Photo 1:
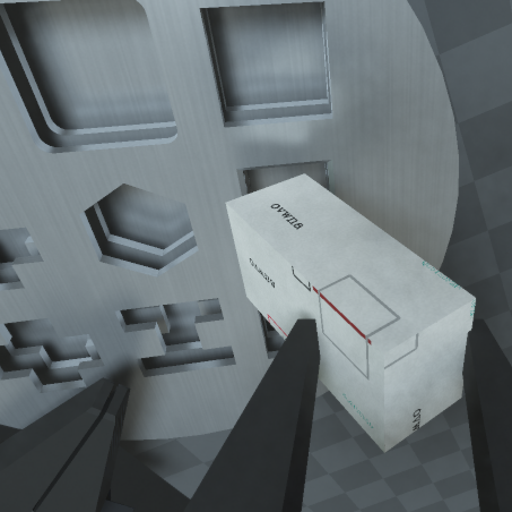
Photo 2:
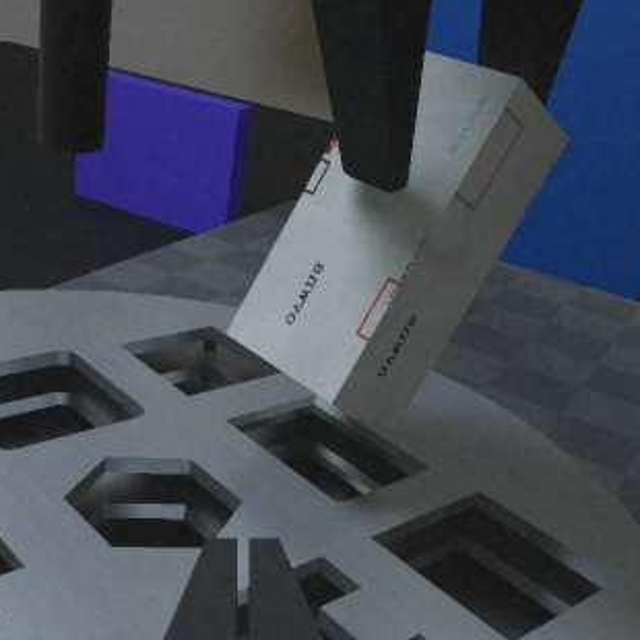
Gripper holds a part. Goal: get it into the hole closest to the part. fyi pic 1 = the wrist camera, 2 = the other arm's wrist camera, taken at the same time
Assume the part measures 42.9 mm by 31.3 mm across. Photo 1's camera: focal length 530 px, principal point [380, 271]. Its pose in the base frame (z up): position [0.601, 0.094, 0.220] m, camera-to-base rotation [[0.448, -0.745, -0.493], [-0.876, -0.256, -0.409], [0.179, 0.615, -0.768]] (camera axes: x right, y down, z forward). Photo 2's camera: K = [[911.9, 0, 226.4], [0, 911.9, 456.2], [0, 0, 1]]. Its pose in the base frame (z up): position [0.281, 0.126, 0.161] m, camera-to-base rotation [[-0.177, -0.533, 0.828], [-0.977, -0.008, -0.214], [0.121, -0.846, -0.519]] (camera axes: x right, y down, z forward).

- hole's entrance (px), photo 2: [326, 443]
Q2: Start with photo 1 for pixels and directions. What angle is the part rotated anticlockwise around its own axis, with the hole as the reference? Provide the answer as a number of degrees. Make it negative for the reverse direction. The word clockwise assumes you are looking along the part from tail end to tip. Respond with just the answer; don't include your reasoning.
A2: 0
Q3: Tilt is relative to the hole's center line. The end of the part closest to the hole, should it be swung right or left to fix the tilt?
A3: It should be swung right.
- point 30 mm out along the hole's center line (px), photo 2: [345, 348]
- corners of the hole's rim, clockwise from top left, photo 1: [242, 172], [327, 164], [335, 255], [260, 264]
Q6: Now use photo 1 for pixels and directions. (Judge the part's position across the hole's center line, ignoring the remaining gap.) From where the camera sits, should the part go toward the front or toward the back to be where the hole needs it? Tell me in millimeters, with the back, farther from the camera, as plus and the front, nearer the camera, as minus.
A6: +3.9 mm
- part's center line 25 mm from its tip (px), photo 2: [355, 300]
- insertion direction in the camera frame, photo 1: [-0.18, -0.62, 0.77]
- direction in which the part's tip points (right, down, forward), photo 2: [-0.48, 0.85, 0.20]
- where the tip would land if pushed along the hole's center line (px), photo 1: [273, 209]
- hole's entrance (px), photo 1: [292, 217]
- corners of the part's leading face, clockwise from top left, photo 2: [225, 333], [291, 363], [394, 429], [331, 404]
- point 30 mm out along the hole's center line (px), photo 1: [296, 260]
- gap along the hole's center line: 19.5 mm
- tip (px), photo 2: [309, 381]
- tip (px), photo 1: [274, 237]
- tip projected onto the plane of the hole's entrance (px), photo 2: [297, 442]
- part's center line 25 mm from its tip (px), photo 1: [310, 270]
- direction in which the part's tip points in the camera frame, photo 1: [-0.62, -0.50, 0.61]
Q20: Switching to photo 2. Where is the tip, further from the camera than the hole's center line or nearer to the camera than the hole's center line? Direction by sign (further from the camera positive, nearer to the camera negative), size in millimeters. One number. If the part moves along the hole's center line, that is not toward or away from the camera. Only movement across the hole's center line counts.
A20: -2.3
